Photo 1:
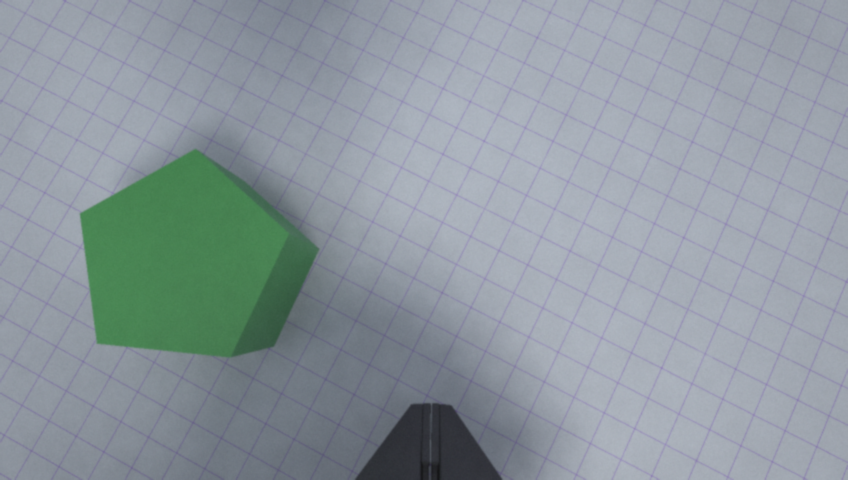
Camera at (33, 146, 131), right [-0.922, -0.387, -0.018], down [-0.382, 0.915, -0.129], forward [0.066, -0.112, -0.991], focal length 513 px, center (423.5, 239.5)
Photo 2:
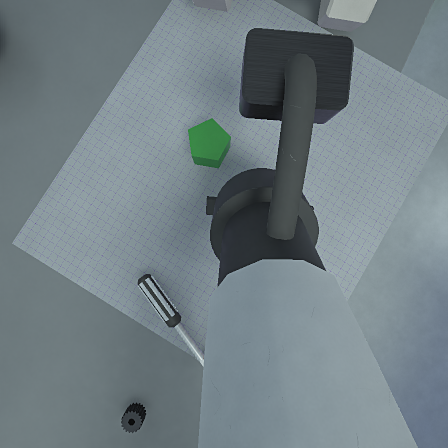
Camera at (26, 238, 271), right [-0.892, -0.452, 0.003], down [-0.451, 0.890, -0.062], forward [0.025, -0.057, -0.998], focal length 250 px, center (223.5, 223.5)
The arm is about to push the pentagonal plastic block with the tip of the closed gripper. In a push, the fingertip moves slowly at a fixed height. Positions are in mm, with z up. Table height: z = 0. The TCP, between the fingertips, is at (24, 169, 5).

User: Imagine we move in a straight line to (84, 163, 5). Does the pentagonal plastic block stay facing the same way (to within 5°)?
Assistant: No.
